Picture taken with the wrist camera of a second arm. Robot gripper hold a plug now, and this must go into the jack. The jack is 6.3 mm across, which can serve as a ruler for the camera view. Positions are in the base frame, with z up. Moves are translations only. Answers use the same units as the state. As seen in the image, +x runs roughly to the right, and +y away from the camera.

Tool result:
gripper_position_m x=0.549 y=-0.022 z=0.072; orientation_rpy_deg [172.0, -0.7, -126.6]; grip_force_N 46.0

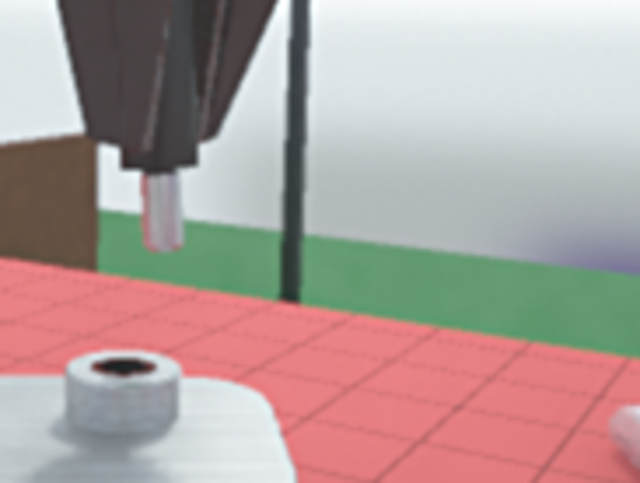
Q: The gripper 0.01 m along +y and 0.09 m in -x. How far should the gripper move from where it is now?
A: x=-0.090 y=0.010 z=0.000
